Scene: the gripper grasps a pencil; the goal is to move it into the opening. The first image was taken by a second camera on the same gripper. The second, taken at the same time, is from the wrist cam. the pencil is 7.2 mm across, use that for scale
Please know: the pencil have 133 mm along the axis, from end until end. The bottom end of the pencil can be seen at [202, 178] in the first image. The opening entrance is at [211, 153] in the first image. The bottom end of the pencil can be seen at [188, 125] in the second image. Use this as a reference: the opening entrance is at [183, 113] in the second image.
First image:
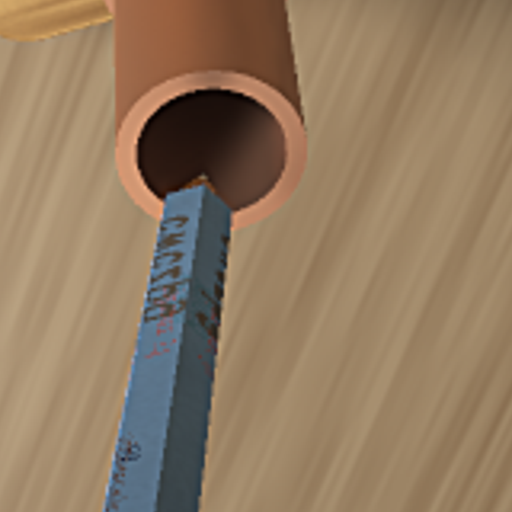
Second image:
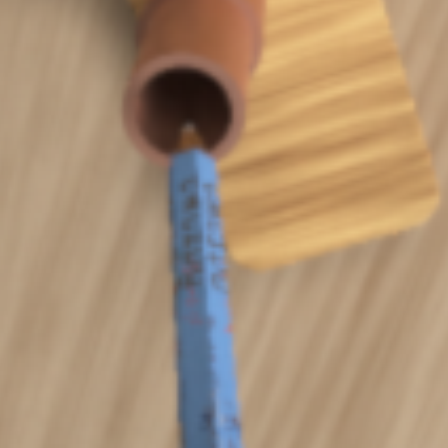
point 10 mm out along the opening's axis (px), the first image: [216, 214]
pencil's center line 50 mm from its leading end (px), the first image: [164, 421]
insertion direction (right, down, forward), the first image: [-0.01, -0.38, 0.92]
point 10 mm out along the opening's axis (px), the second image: [178, 137]
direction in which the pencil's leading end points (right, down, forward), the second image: [-0.12, -0.60, 0.79]
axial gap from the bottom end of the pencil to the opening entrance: 4.5 mm
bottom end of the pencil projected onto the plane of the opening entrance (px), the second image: [190, 114]
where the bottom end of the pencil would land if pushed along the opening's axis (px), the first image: [200, 151]

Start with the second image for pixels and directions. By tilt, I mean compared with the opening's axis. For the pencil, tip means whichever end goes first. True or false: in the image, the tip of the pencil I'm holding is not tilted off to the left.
False

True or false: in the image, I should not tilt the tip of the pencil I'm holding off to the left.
True

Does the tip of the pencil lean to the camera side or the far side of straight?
It leans to the camera side, by 13°.

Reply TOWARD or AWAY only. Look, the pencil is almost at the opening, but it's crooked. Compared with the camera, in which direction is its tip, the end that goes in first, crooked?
TOWARD

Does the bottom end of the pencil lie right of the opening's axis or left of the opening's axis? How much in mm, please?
right, 1.1 mm

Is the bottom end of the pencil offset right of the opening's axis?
yes
